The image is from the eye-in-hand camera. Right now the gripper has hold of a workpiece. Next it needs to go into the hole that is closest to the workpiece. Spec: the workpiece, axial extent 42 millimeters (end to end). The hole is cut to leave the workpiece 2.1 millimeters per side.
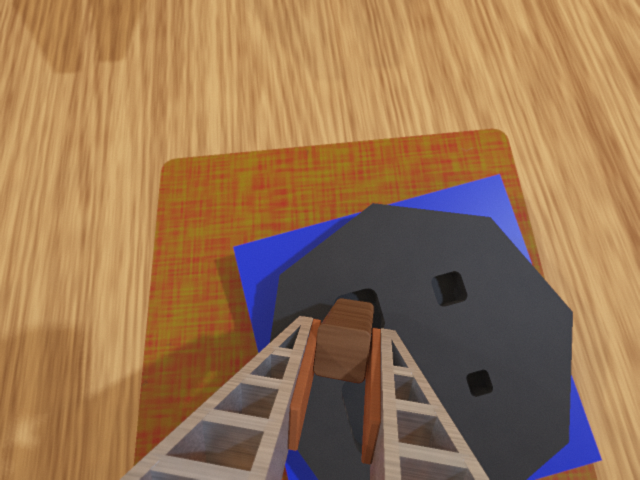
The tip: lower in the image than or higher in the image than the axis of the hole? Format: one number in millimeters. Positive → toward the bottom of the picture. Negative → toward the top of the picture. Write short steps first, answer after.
Tip at [353, 319], hole at [359, 313]
Gap along the axis ≈ 11.7 mm
Pushed straight in, it lands at [351, 317]
Its miss has a component of 3.4 px toward the bottom of the picture
Scale that way ≈ 2.43 px/mm
Offset = 3.4 / 2.43 = 1.4 mm
Final answer: 1.4
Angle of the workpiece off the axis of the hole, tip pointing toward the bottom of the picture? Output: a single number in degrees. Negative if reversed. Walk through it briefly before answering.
Tip at [353, 319]
30 mm back along its center line: [345, 340]
If it were straight, that would be at [358, 325]
The difference has a component of 15.7 px toward the bottom of the picture
At about 3.36 px/mm, that's 15.7 / 3.36 = 4.7 mm
Its rear end leans asin(4.7 / 30) = 9° that way, so its tip points toward the top of the picture
Final answer: -9
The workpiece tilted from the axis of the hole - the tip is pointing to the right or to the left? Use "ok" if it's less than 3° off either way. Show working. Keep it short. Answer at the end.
Tip at [353, 319]
30 mm back along its center line: [345, 340]
If it were straight, that would be at [358, 325]
The difference has a component of 12.7 px to the left
At about 3.28 px/mm, that's 12.7 / 3.28 = 3.9 mm
Its rear end leans asin(3.9 / 30) = 7° that way, so its tip points to the right
Final answer: right
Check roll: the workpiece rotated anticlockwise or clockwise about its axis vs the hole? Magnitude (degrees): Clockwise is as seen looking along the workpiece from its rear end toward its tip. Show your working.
Across its tip, its midline runs from [334, 315] to [371, 322]
Matched to the hole, that would run from [335, 323] to [371, 314]
So it's rolled about 23° clockwise
Final answer: clockwise, 23°
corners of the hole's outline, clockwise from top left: [331, 297], [374, 285], [387, 329], [343, 342]
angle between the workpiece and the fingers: 24°
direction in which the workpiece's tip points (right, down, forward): [0.15, -0.01, 0.99]
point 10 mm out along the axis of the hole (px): [361, 315]
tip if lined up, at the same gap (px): [361, 315]
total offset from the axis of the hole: 3.5 mm
